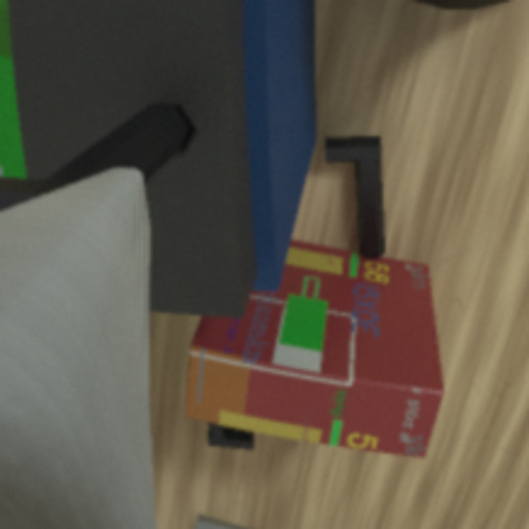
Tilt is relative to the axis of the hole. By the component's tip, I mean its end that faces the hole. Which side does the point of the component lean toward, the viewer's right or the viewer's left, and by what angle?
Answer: The viewer's right, 4.6°

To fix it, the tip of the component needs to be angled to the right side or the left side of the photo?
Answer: It needs to be angled to the left side.

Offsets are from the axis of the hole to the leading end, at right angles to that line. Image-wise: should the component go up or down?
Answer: Down

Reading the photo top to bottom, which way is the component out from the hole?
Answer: Toward the top

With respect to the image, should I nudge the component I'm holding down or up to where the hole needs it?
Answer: down
